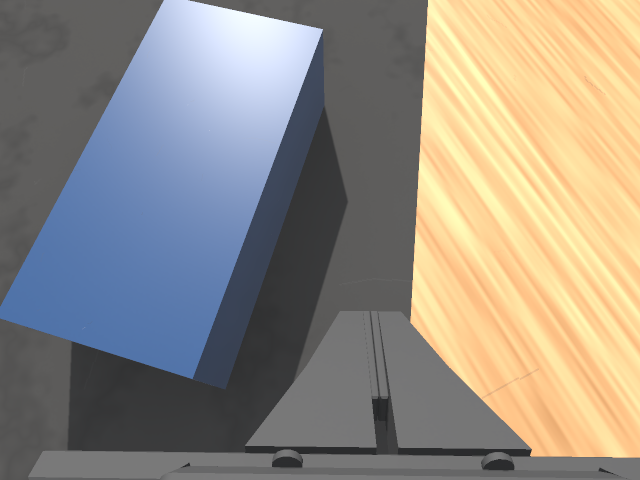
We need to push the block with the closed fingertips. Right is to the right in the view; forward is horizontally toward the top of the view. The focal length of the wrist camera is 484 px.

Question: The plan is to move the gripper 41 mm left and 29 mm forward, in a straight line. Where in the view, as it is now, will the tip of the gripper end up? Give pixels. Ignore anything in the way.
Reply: (217, 219)

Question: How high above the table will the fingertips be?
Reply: 16 mm

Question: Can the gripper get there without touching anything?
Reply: No
